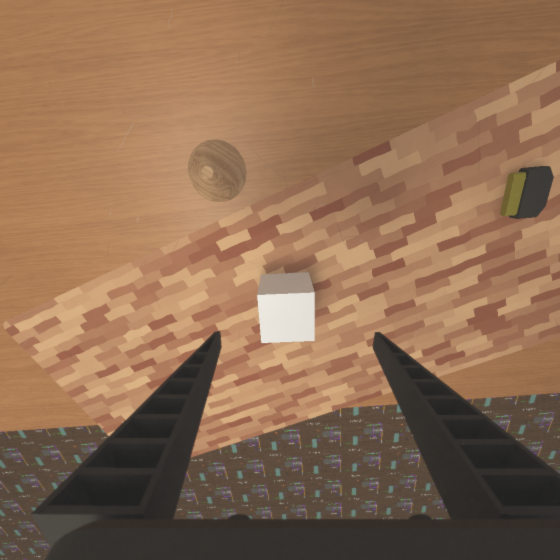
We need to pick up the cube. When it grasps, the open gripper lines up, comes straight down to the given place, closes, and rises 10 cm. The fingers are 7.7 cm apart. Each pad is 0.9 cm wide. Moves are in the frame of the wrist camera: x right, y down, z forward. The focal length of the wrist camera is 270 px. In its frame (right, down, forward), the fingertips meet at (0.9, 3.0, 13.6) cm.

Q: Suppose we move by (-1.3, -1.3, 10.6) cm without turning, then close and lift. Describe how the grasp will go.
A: It's held firmly, and lifts cleanly.

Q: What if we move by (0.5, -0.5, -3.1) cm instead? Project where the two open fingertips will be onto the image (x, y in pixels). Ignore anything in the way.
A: (217, 343) and (414, 344)

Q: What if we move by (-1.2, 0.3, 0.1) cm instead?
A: (198, 344) and (349, 345)

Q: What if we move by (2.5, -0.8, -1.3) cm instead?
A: (270, 327) and (439, 327)

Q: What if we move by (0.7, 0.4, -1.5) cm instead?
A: (228, 355) and (399, 356)
